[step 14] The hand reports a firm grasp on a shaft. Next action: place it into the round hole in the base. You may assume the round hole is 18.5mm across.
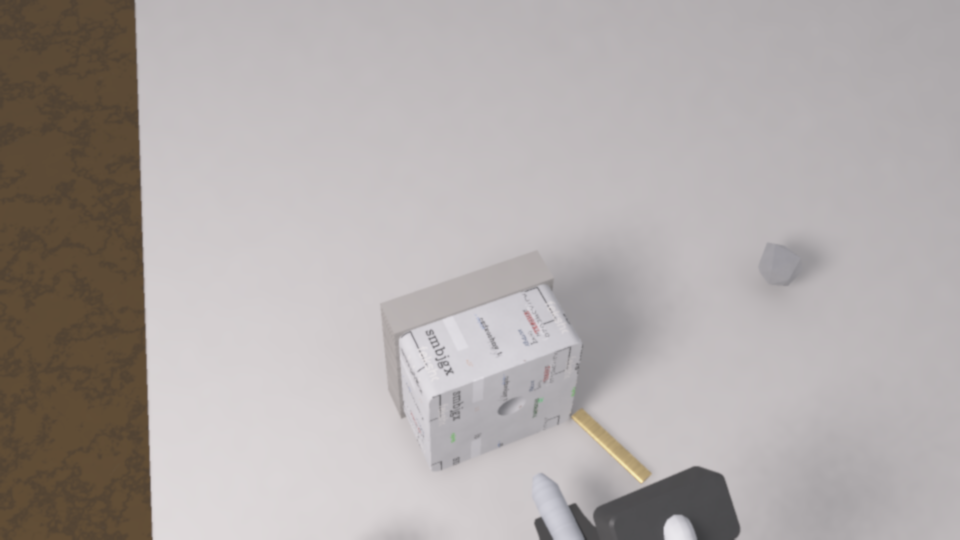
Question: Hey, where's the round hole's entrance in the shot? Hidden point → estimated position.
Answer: [511, 406]
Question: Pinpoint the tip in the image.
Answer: [537, 475]
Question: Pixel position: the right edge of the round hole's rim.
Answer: [525, 398]
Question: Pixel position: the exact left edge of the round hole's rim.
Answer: [497, 413]
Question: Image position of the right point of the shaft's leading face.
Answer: [543, 473]
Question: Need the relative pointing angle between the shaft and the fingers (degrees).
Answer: 1.7°
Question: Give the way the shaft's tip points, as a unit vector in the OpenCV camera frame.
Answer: [-0.38, -0.75, 0.55]
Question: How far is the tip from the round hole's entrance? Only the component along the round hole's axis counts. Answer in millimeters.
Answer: 46.2 mm
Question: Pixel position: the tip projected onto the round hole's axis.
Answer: [545, 471]
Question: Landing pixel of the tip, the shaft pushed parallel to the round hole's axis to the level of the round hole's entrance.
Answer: [504, 410]
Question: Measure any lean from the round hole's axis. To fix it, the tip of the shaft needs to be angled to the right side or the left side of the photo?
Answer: It needs to be angled to the left side.
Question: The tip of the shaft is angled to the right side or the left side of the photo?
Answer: It is angled to the right side.
